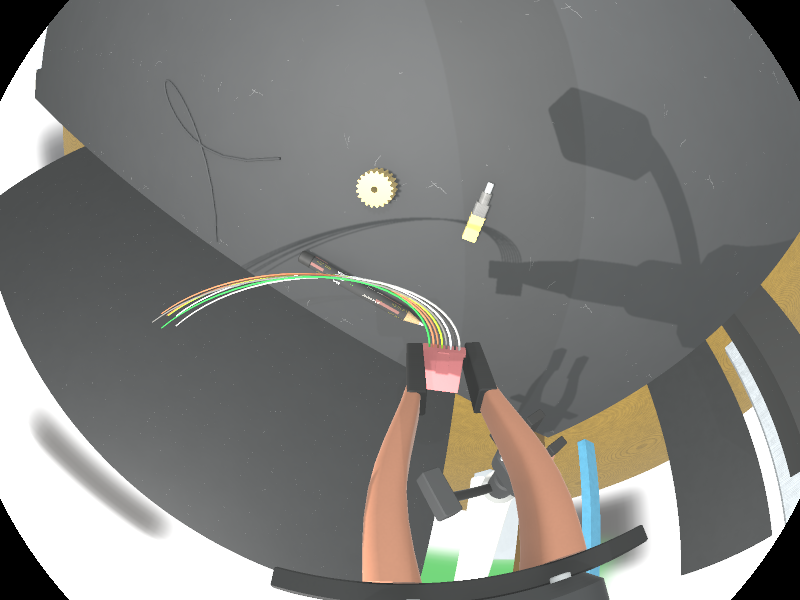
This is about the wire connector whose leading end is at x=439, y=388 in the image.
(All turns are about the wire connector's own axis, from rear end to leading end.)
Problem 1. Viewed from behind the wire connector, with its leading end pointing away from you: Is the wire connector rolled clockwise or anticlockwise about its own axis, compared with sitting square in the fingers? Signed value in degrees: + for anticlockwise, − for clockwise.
-13
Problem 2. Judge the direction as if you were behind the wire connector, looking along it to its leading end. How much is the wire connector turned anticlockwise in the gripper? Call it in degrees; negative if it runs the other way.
-13
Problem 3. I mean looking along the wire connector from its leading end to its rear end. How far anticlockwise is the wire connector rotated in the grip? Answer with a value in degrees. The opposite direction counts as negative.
13
